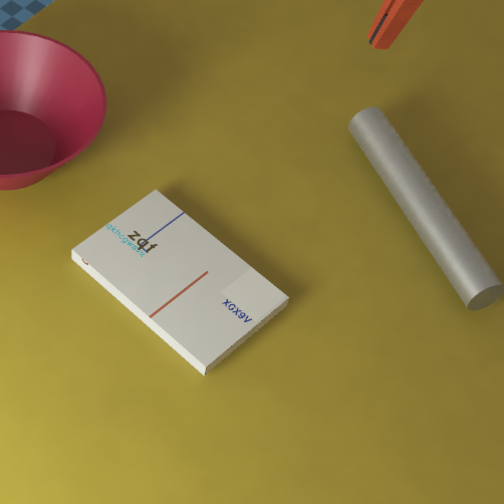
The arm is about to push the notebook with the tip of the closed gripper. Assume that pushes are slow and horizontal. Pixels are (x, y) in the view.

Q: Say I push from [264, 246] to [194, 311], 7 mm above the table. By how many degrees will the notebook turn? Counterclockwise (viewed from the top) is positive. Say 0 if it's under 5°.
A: -35
